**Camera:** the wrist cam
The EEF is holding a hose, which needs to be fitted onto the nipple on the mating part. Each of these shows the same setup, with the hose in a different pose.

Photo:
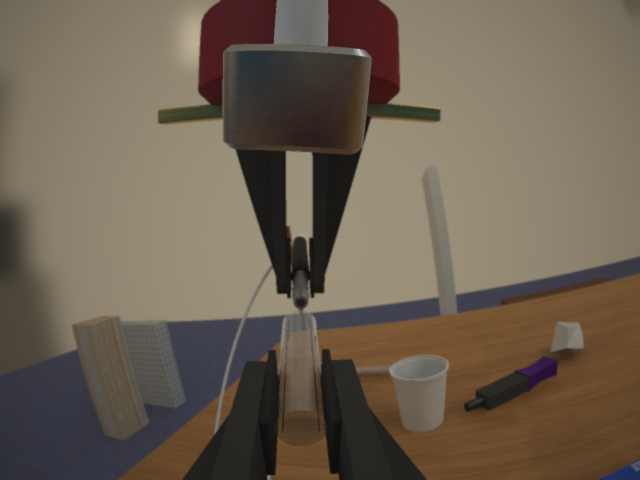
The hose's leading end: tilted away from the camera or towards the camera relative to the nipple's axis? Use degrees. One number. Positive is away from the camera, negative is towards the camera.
0.0
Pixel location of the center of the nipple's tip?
(300,302)

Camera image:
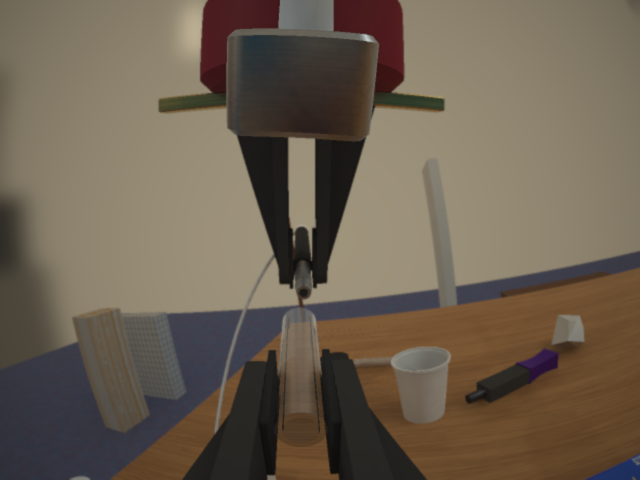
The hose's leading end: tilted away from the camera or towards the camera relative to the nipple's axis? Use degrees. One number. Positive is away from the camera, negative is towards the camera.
0.0
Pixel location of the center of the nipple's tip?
(303,292)

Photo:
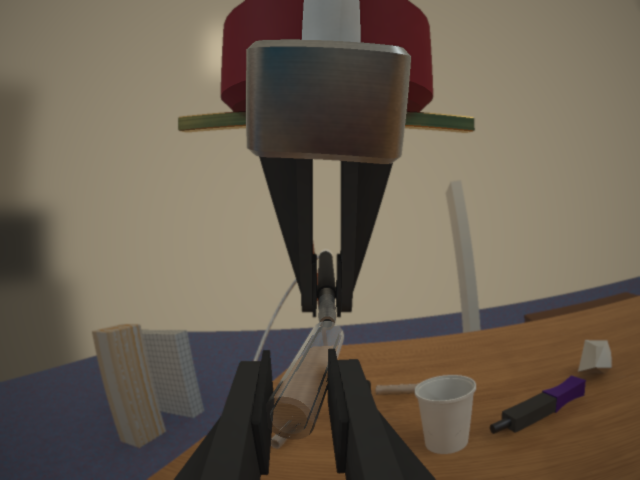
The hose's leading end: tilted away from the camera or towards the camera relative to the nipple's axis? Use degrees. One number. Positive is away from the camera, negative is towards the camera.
6.0
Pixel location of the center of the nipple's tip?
(327,323)

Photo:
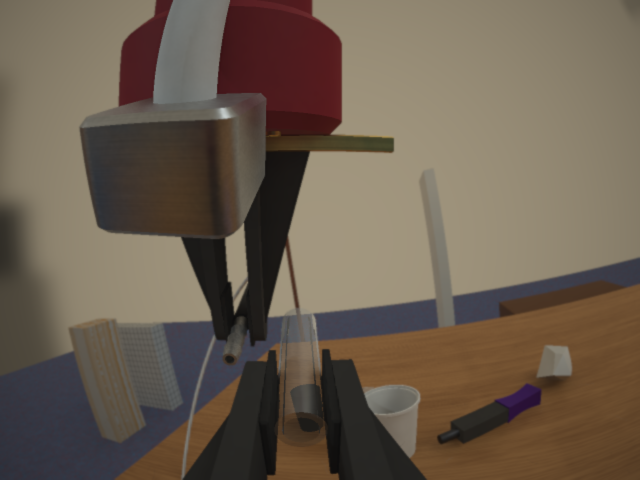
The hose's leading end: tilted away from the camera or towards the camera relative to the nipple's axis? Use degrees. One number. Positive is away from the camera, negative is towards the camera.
-1.2
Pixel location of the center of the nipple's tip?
(229,359)

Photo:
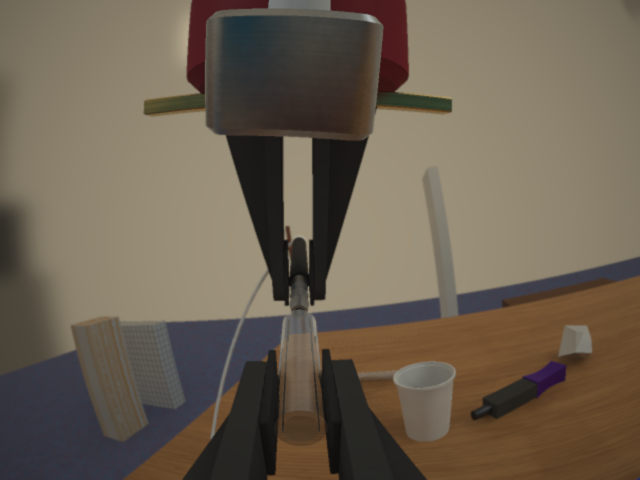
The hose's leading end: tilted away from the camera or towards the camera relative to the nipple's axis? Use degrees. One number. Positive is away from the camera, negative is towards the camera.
0.0
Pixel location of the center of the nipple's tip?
(299,312)

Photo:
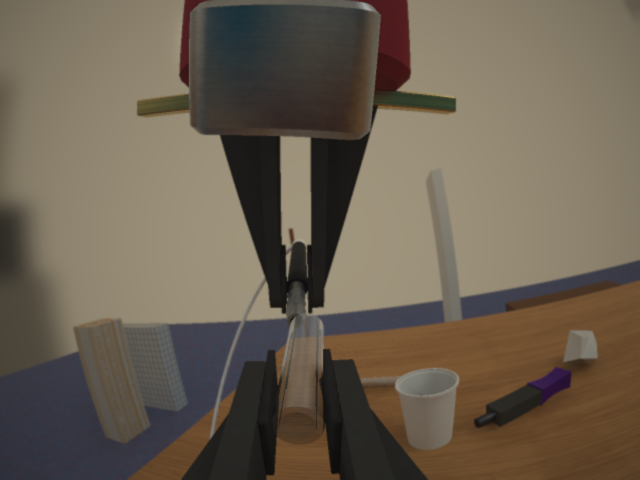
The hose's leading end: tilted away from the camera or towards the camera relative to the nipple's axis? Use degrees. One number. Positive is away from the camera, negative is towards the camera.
2.1
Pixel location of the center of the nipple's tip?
(295,321)

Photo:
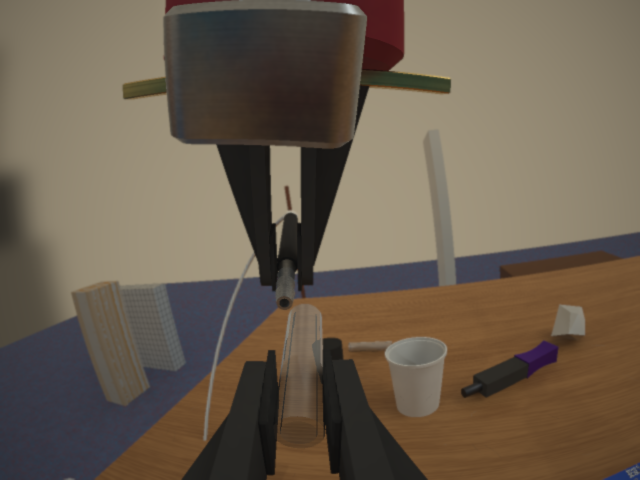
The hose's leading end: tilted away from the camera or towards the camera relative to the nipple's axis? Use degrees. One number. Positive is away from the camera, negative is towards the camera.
2.7
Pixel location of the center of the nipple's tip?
(284,303)

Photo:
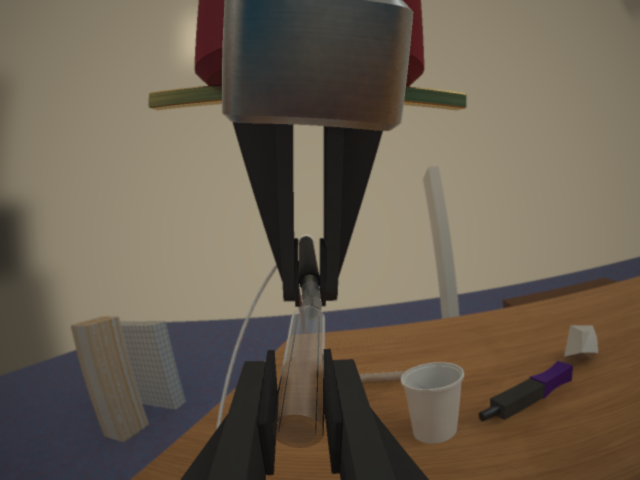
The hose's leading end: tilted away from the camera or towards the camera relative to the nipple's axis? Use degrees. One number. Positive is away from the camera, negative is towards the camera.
-2.9
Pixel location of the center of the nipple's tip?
(312,313)
